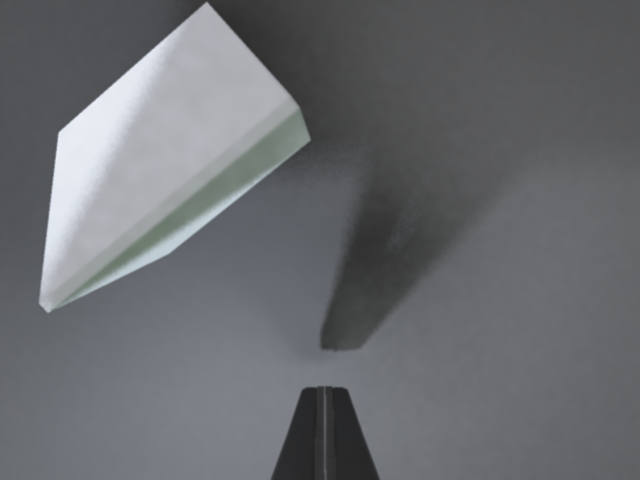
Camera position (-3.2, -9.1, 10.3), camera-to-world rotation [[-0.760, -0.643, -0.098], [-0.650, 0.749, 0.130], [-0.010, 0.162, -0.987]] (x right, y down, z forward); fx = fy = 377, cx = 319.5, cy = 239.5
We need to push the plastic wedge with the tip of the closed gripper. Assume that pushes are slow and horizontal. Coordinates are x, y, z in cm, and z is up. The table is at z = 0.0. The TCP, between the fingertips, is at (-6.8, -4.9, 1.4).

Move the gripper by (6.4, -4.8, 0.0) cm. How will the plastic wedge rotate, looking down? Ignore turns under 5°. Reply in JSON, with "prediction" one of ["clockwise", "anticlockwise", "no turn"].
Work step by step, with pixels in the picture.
The push goes from (324, 394) to (250, 72).
In the picture, it goes mostly up.
The center of mass is at (180, 151).
The push's line passes right of the center of mass.
Pushing up, right of the center of mass, turns it counterclockwise.
Answer: {"prediction": "anticlockwise"}
